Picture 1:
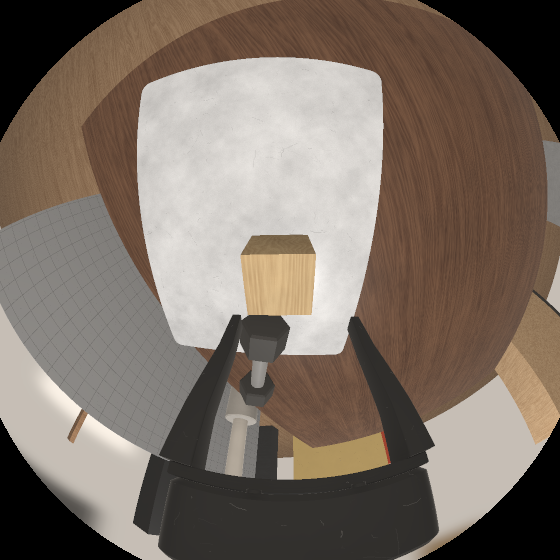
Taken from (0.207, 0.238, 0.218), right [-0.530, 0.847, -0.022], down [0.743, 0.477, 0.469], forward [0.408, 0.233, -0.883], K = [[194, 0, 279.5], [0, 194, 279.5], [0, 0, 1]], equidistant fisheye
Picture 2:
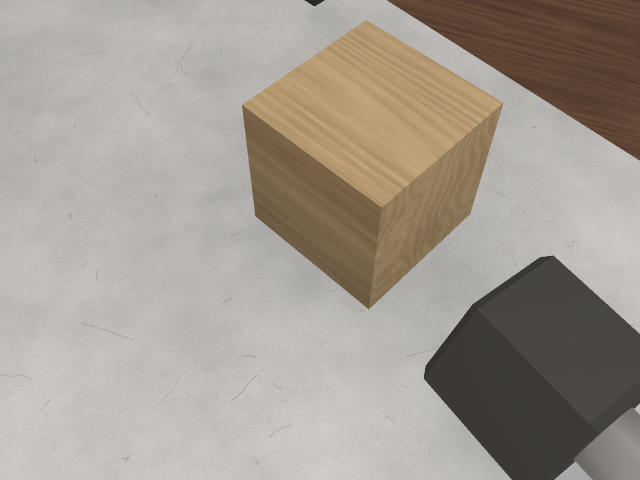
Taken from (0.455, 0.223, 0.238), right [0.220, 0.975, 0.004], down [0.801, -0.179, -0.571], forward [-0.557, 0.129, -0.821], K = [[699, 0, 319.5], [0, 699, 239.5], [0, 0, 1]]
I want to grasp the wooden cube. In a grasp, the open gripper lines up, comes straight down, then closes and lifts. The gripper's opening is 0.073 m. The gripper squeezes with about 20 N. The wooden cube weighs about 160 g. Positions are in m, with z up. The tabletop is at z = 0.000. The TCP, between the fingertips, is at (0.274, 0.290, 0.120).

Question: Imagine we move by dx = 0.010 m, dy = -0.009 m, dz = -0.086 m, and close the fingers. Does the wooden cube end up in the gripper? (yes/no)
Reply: yes

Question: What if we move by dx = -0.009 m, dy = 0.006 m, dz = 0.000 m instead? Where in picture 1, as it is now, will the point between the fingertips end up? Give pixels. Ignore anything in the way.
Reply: (311, 318)

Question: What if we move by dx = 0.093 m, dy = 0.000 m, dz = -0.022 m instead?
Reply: (242, 366)

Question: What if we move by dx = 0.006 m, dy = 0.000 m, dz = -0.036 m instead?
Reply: (290, 299)

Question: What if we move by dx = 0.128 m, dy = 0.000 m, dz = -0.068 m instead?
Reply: (237, 350)
